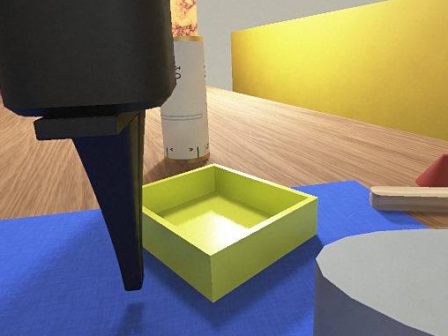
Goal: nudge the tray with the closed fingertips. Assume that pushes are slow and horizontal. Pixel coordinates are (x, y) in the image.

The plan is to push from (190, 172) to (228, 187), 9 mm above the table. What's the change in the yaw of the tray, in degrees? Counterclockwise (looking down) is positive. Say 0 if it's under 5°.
-13
